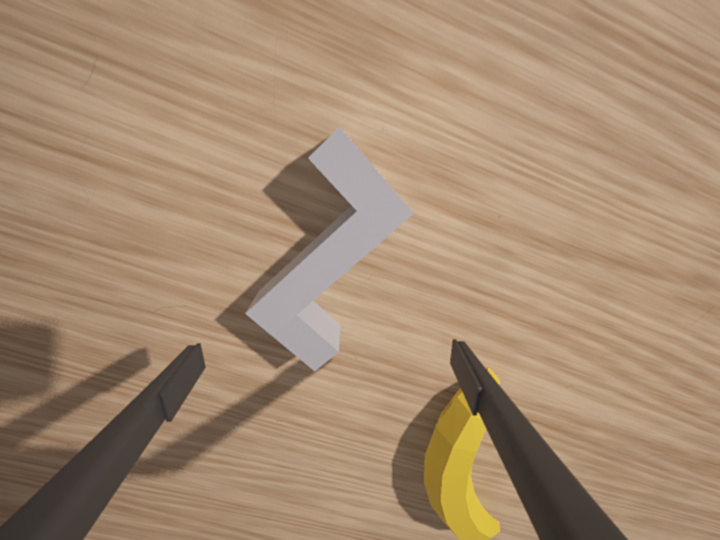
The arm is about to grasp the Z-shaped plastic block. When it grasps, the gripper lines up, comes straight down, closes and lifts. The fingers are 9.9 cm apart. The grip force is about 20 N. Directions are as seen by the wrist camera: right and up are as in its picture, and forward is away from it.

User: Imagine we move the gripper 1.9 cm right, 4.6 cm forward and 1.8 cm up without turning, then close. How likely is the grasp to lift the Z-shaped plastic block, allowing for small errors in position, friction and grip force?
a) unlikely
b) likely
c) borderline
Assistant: a
